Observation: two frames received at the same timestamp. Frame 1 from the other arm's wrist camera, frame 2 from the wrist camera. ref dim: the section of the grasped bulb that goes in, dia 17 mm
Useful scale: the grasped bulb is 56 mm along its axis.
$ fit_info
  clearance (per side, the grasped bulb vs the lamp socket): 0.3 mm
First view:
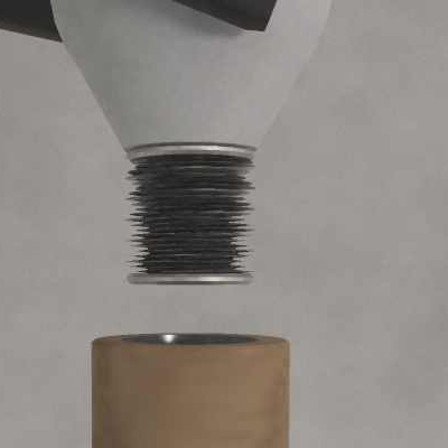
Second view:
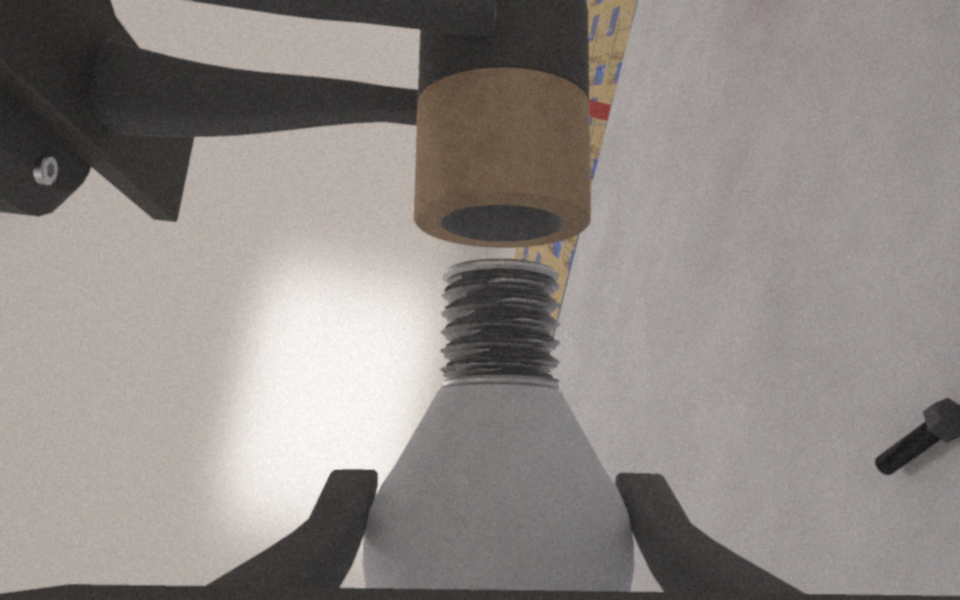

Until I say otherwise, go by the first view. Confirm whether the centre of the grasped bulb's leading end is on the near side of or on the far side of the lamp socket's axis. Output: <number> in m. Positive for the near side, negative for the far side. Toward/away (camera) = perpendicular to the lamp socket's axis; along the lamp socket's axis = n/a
+0.0001
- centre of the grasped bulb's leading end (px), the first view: (190, 283)
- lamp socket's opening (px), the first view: (190, 339)
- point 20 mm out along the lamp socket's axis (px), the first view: (190, 183)
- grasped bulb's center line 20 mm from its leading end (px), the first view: (190, 126)
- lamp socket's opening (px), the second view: (501, 224)
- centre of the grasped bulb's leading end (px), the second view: (500, 272)
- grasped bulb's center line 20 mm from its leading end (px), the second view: (499, 413)
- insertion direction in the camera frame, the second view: [0.01, -0.98, 0.22]
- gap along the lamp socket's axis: 0.0072 m
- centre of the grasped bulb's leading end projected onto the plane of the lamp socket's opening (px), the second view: (501, 224)
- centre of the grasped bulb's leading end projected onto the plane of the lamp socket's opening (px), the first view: (190, 339)
